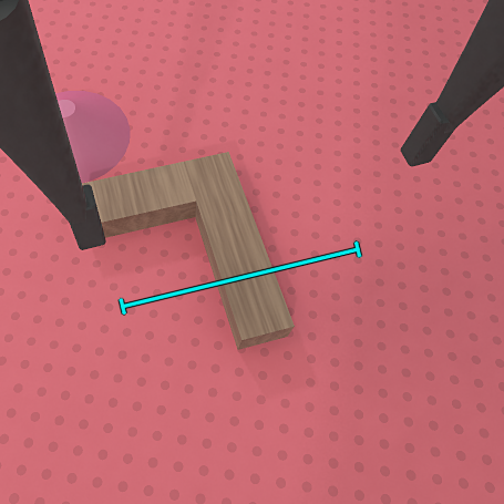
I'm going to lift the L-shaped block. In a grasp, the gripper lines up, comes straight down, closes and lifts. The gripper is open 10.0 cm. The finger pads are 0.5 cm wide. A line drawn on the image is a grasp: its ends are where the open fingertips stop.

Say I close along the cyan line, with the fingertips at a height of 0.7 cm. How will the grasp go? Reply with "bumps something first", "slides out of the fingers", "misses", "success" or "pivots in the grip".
success
